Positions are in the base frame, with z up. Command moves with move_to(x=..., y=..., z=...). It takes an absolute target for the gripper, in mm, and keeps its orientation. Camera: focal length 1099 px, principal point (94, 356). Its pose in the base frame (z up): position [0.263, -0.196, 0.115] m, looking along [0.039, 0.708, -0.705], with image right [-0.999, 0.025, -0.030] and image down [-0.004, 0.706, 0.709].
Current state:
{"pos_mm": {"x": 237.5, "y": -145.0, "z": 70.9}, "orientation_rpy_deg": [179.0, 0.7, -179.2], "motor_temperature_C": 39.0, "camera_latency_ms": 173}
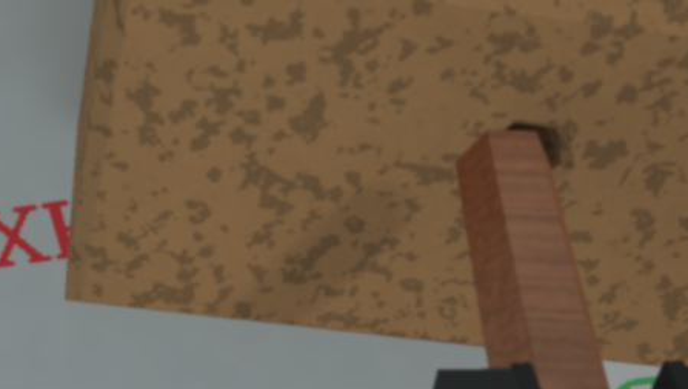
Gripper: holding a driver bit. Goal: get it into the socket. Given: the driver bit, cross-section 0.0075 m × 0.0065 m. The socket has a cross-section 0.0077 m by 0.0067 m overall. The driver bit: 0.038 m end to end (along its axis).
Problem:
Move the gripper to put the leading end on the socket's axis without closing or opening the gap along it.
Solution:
move_to(x=232.8, y=-139.8, z=70.9)
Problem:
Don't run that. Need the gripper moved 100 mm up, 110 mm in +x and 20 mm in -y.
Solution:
move_to(x=347.5, y=-165.0, z=170.9)
